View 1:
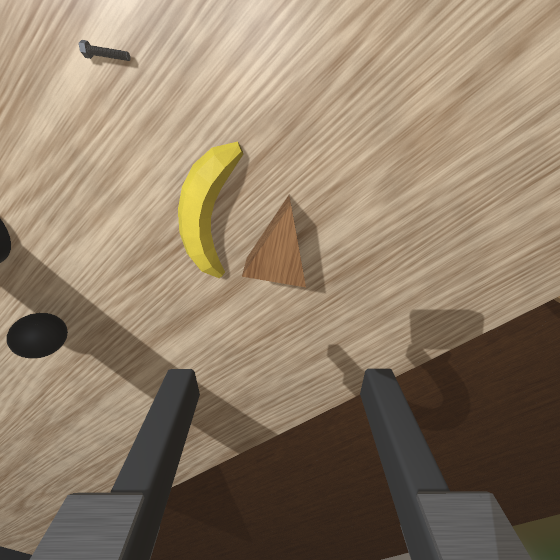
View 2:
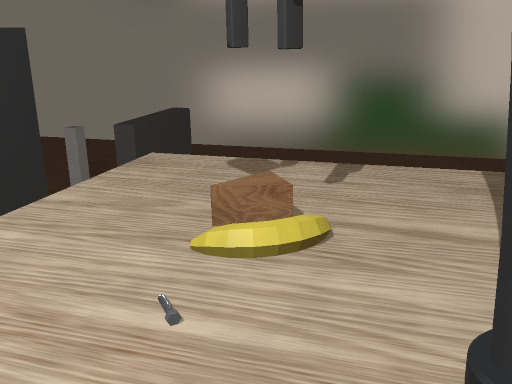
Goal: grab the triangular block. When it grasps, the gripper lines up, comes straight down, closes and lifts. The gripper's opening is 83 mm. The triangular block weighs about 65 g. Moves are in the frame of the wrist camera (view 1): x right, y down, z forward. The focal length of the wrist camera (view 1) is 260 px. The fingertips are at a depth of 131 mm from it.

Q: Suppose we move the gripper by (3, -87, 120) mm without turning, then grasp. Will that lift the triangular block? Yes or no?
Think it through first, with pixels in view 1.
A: Open fingertips: (240, 243) and (325, 243)
Their height above the table: 28 mm
Way in: clear.
The fingers overlap it by 16 mm from their tips.
Width at the pads: 41 mm
Once gripped, the pads press on it about 25° from head-on.
Weight: about 65 g
Center of mass: (279, 249), 9 mm horizontally from the middle of where it's gripped
The pads can hold that.
Answer: Yes

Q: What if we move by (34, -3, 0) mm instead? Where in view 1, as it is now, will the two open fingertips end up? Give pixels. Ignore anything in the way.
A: (265, 374) and (429, 374)

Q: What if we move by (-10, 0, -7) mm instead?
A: (173, 387) and (346, 386)
